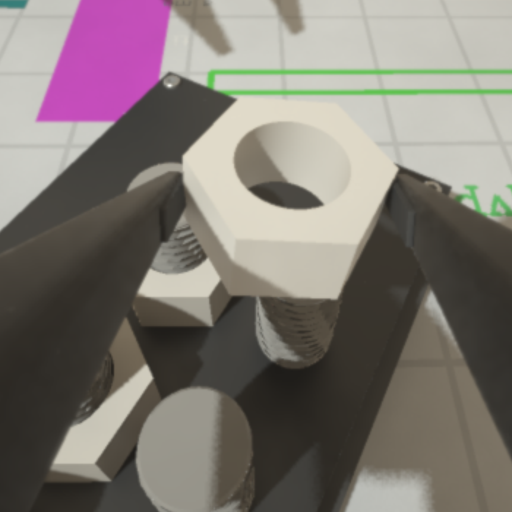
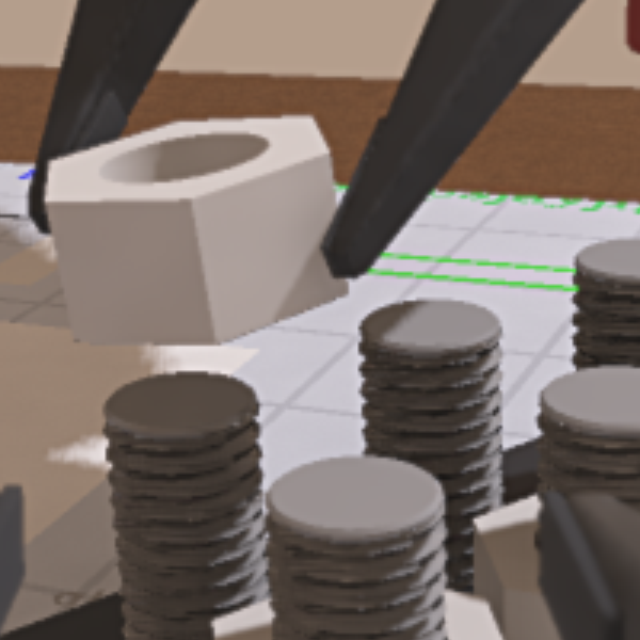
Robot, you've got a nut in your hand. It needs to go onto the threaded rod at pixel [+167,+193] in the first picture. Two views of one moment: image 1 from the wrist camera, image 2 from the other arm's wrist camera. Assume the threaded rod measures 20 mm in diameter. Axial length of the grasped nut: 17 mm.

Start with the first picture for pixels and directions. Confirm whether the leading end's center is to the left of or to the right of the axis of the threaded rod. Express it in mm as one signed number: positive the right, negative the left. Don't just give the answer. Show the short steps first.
Leading end at (280, 221), threaded rod at (167, 193)
Gap along the axis ≈ 14.2 mm
Pushed straight on, it lands at (278, 259)
Its miss has a component of 104.9 px to the right
Scale that way ≈ 4.54 px/mm
Offset = 104.9 / 4.54 = 23.1 mm
Answer: 23.1
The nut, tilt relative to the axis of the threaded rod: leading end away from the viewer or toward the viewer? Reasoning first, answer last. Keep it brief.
Leading end at (280, 221)
10 mm back along its center line: (287, 188)
If it were straight, that would be at (282, 190)
The difference has a component of 1.4 px away from the viewer
At about 4.53 px/mm, that's 1.4 / 4.53 = 0.3 mm
Its upper end leans asin(0.3 / 10) = 2° that way, so its leading end points toward the viewer
Answer: toward
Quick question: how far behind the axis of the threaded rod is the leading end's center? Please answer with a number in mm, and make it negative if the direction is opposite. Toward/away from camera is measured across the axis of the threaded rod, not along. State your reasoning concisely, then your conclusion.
The first picture: leading end at (280, 221), threaded rod at (167, 193)
The second picture: leading end at (207, 294), threaded rod at (353, 490)
Let g be the gap along the axis, d the offset away from the first picture's camera, and s the offset to the right in the first picture
s ≈ 23.1 mm
In the first picture it looks -9.8 mm out along the axis: 0.61 g + 0.78 d - 0.12 s = -9.8
In the second picture it looks 24.0 mm out along the axis: 0.9 g - 0.41 d + 0.12 s = 24.0
Solving: g = 14.4 mm, d = -20.2 mm
Answer: -20.2
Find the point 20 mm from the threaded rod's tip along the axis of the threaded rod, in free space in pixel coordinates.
(155, 134)
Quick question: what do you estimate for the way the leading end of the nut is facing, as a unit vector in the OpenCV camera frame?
[-0.11, 0.70, 0.71]
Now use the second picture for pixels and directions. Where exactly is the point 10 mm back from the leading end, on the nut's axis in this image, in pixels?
(193, 214)
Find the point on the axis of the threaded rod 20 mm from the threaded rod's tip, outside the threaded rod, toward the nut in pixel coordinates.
(346, 316)
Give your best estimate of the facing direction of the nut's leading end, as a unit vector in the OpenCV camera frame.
[0.16, 0.92, 0.37]
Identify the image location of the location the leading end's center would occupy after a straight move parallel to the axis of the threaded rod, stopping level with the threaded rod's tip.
(215, 403)
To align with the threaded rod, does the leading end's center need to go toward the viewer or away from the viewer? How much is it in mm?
26.7 mm toward
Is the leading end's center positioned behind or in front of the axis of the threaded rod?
behind
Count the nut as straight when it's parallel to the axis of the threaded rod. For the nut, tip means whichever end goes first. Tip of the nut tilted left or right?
Right
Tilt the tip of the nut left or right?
Left
